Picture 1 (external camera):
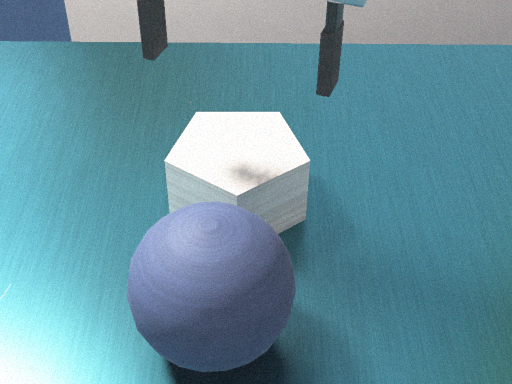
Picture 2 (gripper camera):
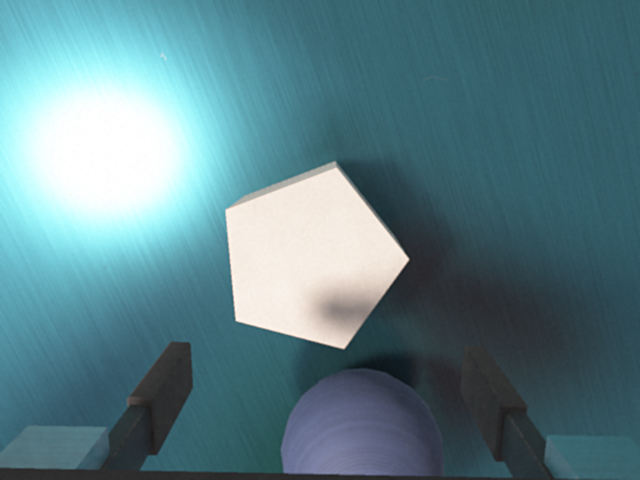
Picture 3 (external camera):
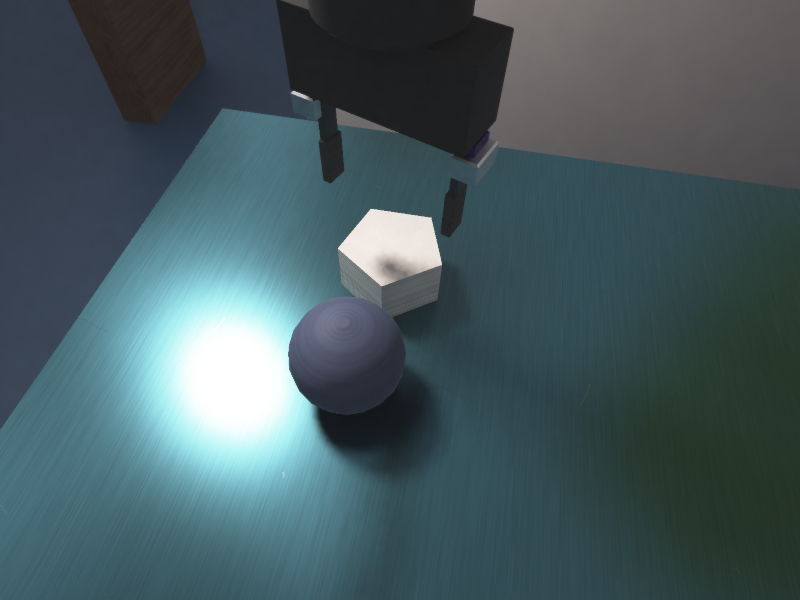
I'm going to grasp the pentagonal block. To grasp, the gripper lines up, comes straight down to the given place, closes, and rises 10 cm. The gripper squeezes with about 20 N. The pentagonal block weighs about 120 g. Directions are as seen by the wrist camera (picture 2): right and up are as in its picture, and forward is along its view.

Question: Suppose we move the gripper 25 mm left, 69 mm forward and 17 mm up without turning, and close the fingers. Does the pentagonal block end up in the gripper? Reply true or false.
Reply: false

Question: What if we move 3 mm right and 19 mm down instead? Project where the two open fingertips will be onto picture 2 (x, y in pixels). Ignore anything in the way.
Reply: (204, 433) and (473, 438)
